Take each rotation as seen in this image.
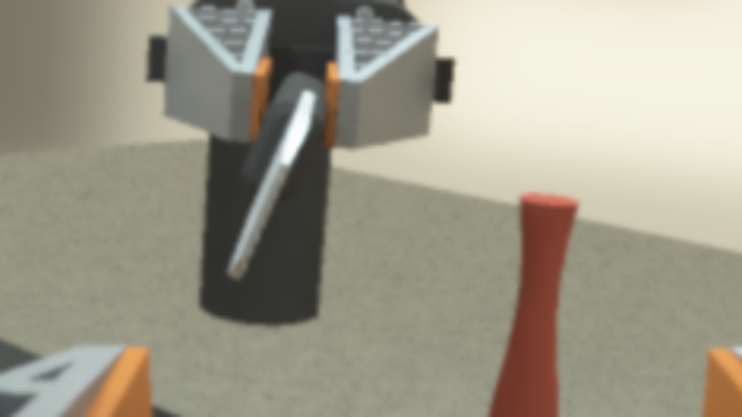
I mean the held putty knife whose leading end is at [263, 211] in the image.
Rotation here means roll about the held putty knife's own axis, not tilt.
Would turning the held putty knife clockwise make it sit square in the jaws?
no
